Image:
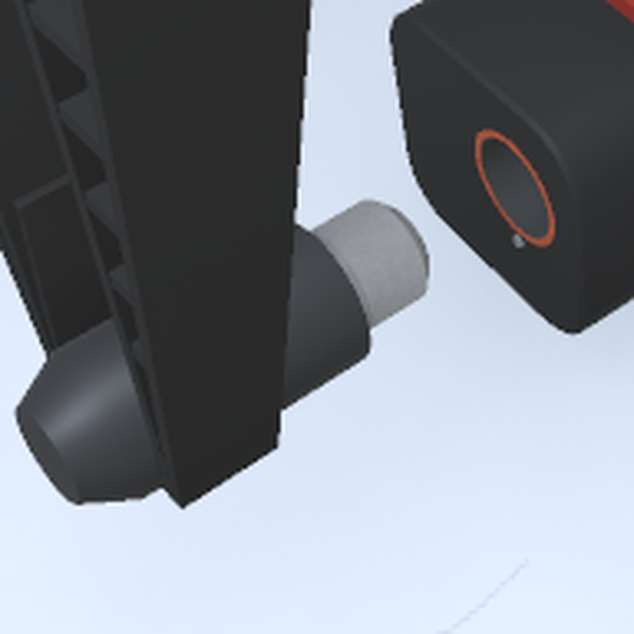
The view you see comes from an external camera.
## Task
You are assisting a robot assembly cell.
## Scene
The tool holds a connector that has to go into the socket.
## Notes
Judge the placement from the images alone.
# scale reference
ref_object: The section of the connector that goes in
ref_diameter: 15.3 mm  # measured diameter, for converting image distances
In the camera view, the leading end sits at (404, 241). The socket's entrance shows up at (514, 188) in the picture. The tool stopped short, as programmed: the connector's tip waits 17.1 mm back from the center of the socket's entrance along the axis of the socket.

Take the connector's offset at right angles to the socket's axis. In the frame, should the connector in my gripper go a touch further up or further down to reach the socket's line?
down
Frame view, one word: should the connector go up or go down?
down
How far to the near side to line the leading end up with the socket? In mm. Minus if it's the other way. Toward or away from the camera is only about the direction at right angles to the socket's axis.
1.5
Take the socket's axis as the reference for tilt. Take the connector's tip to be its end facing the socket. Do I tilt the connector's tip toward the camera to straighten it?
Yes.
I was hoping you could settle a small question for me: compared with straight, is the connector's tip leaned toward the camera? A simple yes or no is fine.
No
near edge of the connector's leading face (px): (419, 233)
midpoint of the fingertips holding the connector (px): (162, 405)
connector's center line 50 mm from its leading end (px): (81, 435)
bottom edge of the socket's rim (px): (543, 238)
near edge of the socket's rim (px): (534, 177)
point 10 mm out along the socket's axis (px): (455, 223)
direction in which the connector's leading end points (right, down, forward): [0.74, -0.48, 0.47]
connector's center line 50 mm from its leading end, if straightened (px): (73, 436)
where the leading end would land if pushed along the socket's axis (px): (505, 182)
